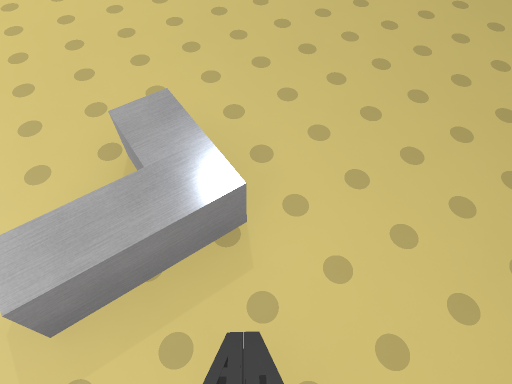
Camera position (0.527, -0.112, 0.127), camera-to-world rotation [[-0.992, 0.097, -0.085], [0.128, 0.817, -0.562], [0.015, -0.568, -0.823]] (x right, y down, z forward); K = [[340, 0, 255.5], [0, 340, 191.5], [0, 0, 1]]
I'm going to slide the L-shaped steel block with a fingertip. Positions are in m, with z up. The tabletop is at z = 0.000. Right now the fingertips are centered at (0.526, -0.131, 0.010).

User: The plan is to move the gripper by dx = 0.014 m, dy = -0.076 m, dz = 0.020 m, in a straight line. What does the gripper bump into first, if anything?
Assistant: The L-shaped steel block
